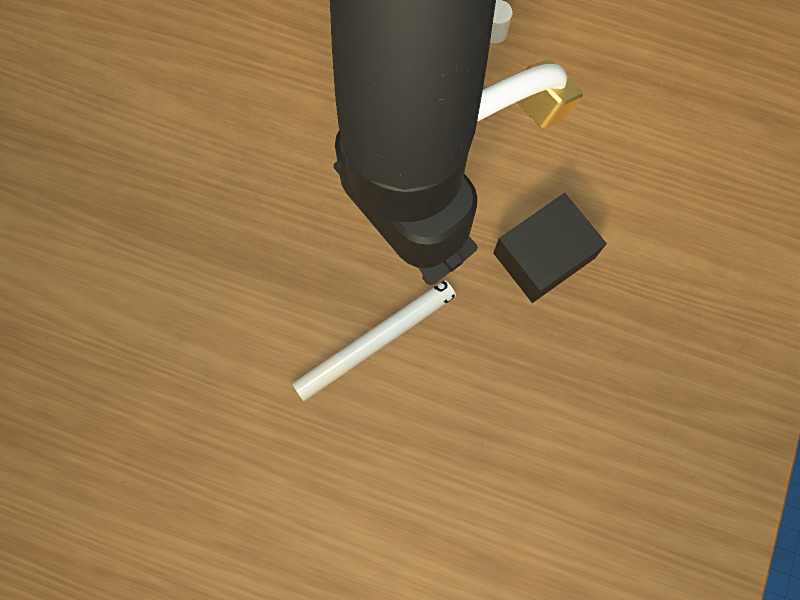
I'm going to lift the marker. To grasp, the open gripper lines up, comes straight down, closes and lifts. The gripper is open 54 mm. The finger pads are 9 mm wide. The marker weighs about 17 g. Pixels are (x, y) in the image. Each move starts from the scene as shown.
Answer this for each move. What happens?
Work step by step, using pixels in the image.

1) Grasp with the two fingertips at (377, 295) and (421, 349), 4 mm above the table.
Way in: clear.
The fingers overlap it by 12 mm from their tips.
Width at the pads: 15 mm
Once gripped, the pads press on it head-on.
Weight: about 17 g
Center of mass: (374, 339), 24 mm horizontally from the middle of where it's gripped
The pads can hold that.
Answer: It's held firmly, and lifts cleanly.

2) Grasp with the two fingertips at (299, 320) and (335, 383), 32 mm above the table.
Way in: clear.
Between the pads: nothing. They close 15 mm short of it.
Answer: The fingers miss it, and close on air.

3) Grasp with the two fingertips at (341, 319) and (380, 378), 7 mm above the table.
Way in: clear.
The fingers overlap it by 9 mm from their tips.
Width at the pads: 15 mm
Once gripped, the pads press on it head-on.
Weight: about 17 g
Center of mass: (374, 339), 12 mm horizontally from the middle of where it's gripped
The pads can hold that.
Answer: It's held firmly, and lifts cleanly.

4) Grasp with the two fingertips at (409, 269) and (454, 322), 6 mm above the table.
Way in: clear.
The fingers overlap it by 10 mm from their tips.
Width at the pads: 15 mm
Once gripped, the pads press on it head-on.
Weight: about 17 g
Center of mass: (374, 339), 56 mm horizontally from the middle of where it's gripped
The pads can hold that.
Answer: It's held firmly, and lifts cleanly.

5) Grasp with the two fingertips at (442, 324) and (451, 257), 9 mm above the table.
Way in: clear.
The fingers overlap it by 7 mm from their tips.
They meet a corner or a slope.
That's too steep for friction to hold.
Answer: It slips out as the fingers close.

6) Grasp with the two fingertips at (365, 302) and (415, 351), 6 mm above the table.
Way in: clear.
The fingers overlap it by 10 mm from their tips.
Width at the pads: 16 mm
Once gripped, the pads press on it about 5° from head-on.
Weight: about 17 g
Center of mass: (374, 339), 16 mm horizontally from the middle of where it's gripped
The pads can hold that.
Answer: It's held firmly, and lifts cleanly.
